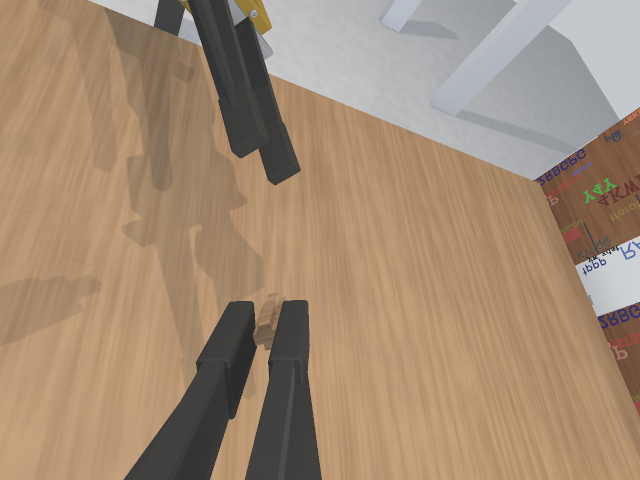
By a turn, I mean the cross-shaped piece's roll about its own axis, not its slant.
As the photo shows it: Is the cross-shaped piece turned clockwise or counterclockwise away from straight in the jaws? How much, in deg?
Counterclockwise, 13.5 degrees
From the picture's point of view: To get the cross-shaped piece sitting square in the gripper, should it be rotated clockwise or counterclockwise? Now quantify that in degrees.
Clockwise, 13.5 degrees
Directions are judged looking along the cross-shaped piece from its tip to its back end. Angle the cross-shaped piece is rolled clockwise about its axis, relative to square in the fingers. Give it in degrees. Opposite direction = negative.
13.5
